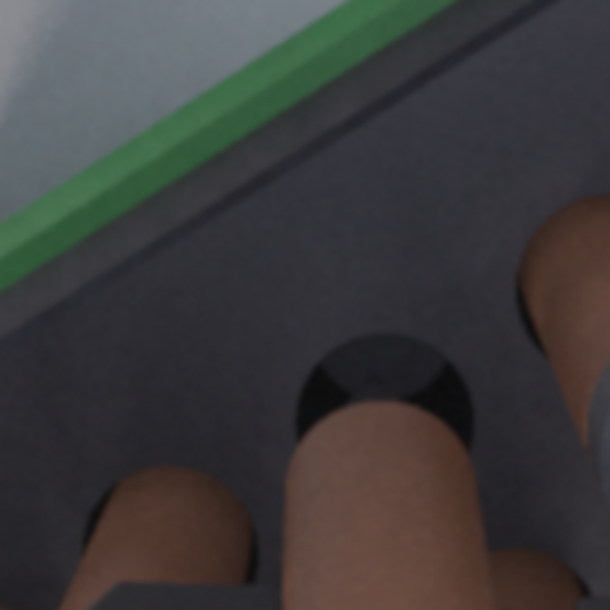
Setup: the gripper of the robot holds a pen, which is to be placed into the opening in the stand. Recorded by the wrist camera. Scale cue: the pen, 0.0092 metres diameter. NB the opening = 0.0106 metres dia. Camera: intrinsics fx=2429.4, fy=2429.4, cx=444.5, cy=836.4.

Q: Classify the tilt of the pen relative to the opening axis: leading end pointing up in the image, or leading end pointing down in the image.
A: up

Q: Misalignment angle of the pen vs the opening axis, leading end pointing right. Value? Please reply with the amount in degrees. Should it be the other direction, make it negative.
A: -1

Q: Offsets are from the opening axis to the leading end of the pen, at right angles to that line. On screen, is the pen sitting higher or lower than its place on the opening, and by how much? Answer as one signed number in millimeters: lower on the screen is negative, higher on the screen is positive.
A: +4 mm

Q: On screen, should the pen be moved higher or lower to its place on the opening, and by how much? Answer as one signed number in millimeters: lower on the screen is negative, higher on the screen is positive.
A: -4 mm

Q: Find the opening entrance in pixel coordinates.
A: (385, 423)

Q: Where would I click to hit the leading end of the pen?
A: (373, 384)

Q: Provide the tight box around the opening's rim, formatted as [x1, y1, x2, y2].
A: [295, 333, 474, 511]

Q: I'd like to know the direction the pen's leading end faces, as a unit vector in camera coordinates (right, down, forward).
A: [-0.05, -0.48, 0.88]

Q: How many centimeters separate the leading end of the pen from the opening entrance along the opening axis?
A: Unclear from nearly end-on: about 0.8 to 2.4 cm. A side view would help.

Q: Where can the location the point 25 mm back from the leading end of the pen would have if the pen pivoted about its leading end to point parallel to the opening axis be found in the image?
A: (373, 484)

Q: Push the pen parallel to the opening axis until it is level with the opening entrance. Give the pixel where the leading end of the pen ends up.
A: (373, 351)
